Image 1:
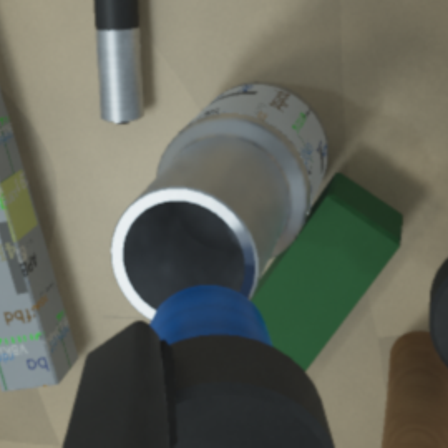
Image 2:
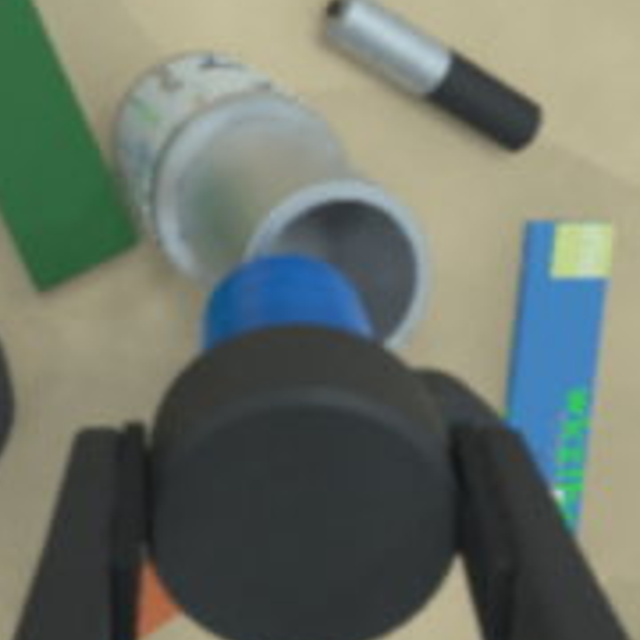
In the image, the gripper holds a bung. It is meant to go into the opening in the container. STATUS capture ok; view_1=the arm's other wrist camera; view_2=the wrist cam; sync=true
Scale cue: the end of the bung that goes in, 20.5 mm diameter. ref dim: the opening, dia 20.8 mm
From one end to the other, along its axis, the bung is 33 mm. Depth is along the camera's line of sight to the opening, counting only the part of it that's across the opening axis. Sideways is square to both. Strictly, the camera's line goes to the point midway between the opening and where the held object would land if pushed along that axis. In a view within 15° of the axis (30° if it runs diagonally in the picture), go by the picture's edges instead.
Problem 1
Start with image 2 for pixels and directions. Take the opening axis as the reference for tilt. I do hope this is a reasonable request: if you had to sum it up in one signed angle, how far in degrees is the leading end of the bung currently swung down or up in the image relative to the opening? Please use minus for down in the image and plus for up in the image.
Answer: +10°

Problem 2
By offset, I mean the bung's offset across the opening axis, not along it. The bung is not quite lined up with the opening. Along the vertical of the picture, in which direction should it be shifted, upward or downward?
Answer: Upward

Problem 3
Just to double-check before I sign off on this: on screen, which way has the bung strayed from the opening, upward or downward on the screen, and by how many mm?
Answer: Downward, 1 mm

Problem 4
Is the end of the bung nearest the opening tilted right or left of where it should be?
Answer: right

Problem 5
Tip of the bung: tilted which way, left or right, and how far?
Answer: 14° to the right

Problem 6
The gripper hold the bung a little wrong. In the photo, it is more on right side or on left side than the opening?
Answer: Left side

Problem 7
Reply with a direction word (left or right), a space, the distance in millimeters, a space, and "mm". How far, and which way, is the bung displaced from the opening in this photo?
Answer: left 10 mm

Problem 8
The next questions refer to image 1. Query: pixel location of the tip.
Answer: [207, 339]

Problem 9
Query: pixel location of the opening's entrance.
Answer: [182, 261]

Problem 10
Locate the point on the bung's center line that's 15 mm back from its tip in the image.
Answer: [213, 399]

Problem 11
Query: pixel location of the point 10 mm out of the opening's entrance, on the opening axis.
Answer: [165, 284]

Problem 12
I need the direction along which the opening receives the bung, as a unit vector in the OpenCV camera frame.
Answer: [0.29, -0.16, 0.94]

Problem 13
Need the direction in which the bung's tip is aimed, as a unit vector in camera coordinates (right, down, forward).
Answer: [0.00, -0.26, 0.97]

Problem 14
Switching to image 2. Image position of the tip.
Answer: [283, 326]

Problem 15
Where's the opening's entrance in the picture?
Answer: [339, 281]

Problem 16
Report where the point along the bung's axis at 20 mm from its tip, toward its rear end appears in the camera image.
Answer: [294, 439]

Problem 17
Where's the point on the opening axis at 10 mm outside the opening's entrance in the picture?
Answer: [368, 311]

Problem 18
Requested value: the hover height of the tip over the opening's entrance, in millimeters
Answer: 10

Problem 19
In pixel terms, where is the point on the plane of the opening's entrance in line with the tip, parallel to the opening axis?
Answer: [258, 295]

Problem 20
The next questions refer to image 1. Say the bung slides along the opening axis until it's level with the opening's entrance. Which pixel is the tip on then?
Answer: [221, 311]
